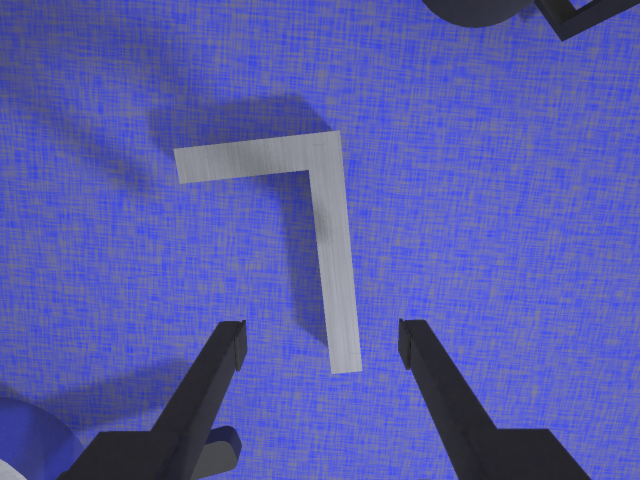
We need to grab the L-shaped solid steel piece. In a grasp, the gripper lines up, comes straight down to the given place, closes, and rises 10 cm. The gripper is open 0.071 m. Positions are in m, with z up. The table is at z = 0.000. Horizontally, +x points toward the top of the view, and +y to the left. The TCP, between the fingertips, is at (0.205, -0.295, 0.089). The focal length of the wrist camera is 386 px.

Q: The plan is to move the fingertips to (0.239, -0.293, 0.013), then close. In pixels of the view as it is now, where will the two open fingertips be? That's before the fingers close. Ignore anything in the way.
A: (264, 233) and (374, 232)

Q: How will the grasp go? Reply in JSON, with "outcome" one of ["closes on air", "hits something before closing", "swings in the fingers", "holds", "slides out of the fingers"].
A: {"outcome": "holds"}
